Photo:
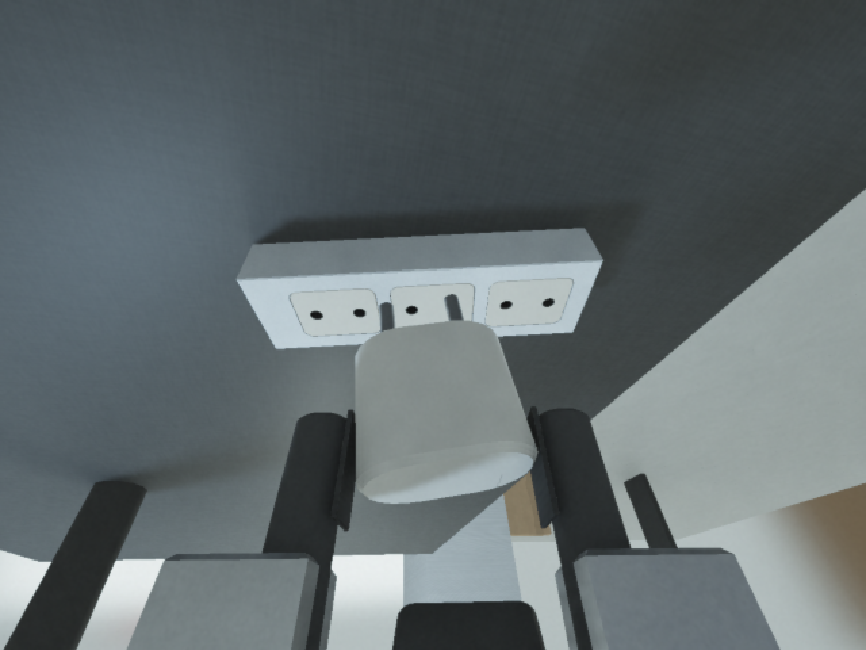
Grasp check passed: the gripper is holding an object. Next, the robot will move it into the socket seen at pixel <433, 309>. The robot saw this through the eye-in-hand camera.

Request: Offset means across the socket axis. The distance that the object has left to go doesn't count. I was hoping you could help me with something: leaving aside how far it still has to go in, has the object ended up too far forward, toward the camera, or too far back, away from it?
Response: forward

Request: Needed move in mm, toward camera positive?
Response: -40.5 mm

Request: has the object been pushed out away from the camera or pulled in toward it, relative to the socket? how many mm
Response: pulled in toward the camera, 40.5 mm

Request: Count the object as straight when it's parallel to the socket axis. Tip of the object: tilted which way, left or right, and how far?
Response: 6° to the left

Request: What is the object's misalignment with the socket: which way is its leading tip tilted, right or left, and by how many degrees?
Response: Left, 6 degrees

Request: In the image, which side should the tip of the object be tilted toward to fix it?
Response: Right

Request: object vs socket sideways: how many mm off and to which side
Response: 5.0 mm, left
